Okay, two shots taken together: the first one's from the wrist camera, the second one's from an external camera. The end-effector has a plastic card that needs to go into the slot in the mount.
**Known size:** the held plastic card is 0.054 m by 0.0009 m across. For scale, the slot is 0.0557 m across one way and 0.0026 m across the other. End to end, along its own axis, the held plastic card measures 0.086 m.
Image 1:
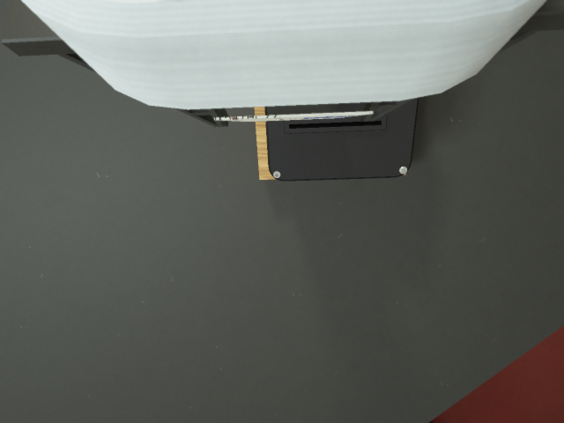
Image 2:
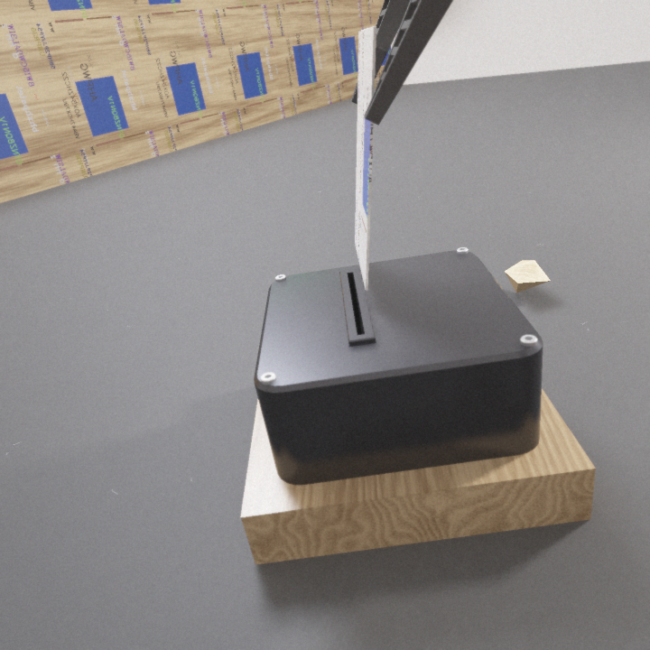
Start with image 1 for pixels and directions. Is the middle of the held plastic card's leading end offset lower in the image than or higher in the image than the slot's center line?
higher
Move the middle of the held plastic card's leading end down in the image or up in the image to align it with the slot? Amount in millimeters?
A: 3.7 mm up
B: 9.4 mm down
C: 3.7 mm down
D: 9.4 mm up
C
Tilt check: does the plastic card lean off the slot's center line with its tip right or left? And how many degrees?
1° right
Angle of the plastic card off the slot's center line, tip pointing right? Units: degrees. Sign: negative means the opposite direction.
1
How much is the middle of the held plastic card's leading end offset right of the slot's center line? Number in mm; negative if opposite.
-25.5
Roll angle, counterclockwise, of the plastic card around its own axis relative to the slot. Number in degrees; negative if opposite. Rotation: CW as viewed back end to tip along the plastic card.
0
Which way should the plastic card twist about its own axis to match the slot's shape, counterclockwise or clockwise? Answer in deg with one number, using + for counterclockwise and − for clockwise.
0
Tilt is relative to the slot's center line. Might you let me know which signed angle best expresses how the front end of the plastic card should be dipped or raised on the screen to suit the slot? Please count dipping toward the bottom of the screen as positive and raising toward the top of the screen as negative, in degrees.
-8°
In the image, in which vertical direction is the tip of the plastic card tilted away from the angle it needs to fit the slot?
Down
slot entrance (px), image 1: (335, 124)
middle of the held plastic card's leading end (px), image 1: (293, 119)
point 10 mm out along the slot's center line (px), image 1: (337, 127)
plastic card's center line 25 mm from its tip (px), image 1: (292, 118)
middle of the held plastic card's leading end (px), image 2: (360, 264)
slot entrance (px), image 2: (354, 299)
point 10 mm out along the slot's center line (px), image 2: (351, 275)
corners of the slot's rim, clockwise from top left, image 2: (347, 272), (353, 271), (365, 334), (357, 335)
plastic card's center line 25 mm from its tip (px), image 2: (362, 204)
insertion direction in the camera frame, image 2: [0.14, 0.88, 0.46]
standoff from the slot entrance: 3.7 mm
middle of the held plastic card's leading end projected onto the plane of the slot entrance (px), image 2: (361, 273)
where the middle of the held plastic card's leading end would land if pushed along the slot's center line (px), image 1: (292, 118)
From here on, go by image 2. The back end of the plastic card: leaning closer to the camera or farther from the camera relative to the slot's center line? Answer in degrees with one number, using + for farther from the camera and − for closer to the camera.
0
